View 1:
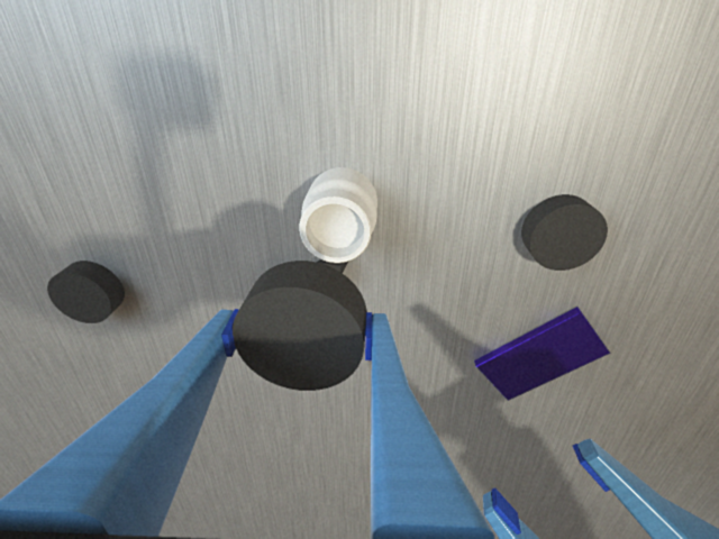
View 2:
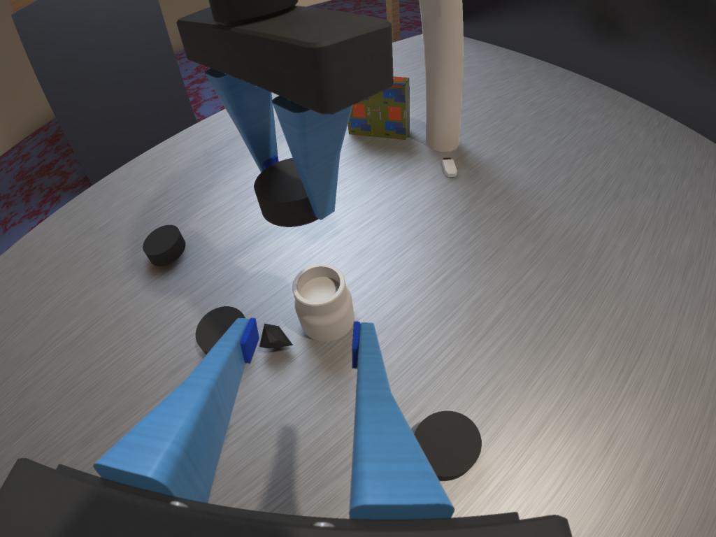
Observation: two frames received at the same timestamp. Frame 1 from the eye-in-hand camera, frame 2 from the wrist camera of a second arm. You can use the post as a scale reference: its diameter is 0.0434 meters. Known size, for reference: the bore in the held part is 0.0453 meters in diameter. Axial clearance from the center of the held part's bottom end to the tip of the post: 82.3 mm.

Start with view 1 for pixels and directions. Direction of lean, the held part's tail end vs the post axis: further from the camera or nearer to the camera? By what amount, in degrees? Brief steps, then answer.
If it were straight, the held part would be seen about 38° from end-on
It's seen about 38° from end-on
Its tail end leans 38 - 38 = 0°
=> 0 degrees
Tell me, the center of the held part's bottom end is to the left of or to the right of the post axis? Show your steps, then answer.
Leading end at [308, 312], post at [335, 231]
Gap along the axis ≈ 82.3 mm
Pushed straight on, it lands at [331, 229]
Its miss has a component of 4.2 px to the left
Scale that way ≈ 1.68 px/mm
Offset = 4.2 / 1.68 = 2.5 mm
=> left
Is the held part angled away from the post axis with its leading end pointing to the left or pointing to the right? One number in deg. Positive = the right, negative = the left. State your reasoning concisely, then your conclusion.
Leading end at [308, 312]
10 mm back along its center line: [303, 327]
If it were straight, that would be at [303, 327]
The difference has a component of 0.7 px to the left
At about 2.56 px/mm, that's 0.7 / 2.56 = 0.3 mm
Its tail end leans asin(0.3 / 10) = 2° that way, so its leading end points to the right
=> 2
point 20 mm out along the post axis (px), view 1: [331, 247]
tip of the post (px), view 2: [318, 283]
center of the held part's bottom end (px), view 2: [298, 202]
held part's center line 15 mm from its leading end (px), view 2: [293, 183]
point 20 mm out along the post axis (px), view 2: [314, 267]
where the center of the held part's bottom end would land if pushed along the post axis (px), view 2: [317, 280]
